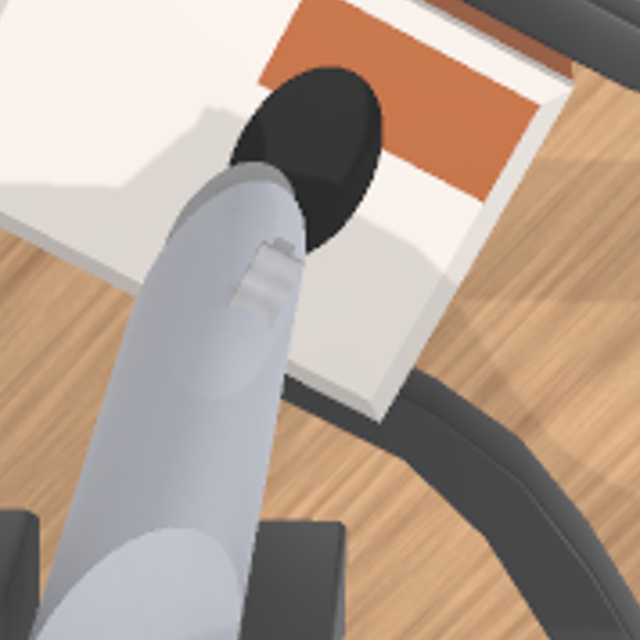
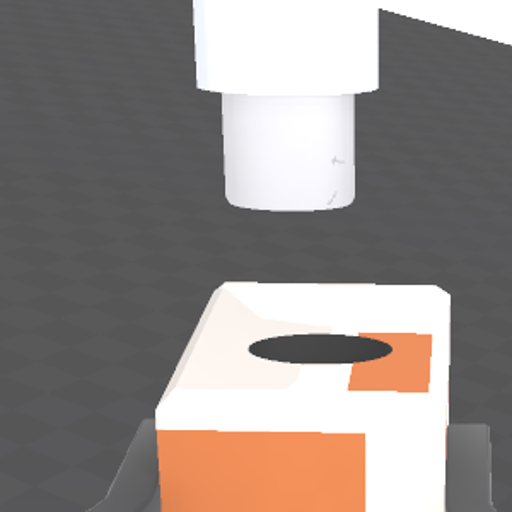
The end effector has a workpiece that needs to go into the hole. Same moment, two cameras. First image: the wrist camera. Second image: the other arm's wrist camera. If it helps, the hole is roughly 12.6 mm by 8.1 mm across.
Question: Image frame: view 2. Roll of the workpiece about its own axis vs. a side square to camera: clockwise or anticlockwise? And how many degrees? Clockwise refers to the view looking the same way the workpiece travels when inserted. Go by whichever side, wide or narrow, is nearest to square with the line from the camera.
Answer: clockwise, 6°

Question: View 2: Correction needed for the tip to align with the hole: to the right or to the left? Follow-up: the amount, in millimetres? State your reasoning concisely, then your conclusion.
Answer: Tip at (290, 201), hole at (320, 348)
Gap along the axis ≈ 12.3 mm
Pushed straight in, it lands at (293, 338)
Its miss has a component of 26.2 px to the left
Scale that way ≈ 11.46 px/mm
Offset = 26.2 / 11.46 = 2.3 mm
Final answer: right, 2.3 mm

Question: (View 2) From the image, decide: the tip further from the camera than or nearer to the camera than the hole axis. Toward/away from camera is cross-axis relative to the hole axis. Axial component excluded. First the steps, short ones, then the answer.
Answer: View 2: tip at (290, 201), hole at (320, 348)
View 1: tip at (227, 248), hole at (302, 165)
Let g be the gap along the axis, d the offset away from view 2's camera, and s the offset to the right in view 2
s ≈ -2.3 mm
In view 2 it looks 12.5 mm out along the axis: 0.94 g + 0.33 d = 12.5
In view 1 it looks -3.3 mm across the axis (right is positive): -0.98 d + 0.21 s = -3.3
Solving: g = 12.3 mm, d = 2.9 mm
Final answer: further

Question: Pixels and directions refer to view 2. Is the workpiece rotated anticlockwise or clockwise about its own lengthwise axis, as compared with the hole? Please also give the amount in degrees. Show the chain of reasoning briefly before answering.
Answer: Across its tip, its midline runs from (230, 201) to (350, 202)
Matched to the hole, that would run from (230, 201) to (350, 202)
So it's rolled about 0°
Final answer: 0°
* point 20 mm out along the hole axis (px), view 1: (282, 277)
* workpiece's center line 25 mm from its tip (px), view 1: (186, 412)
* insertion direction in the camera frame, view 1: [0.05, -0.42, 0.90]
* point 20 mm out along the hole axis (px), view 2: (315, 117)
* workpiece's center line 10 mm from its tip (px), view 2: (287, 83)
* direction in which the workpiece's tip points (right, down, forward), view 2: [-0.01, 0.92, 0.39]
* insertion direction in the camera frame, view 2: [-0.01, 0.92, 0.39]
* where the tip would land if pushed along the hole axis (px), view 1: (242, 181)
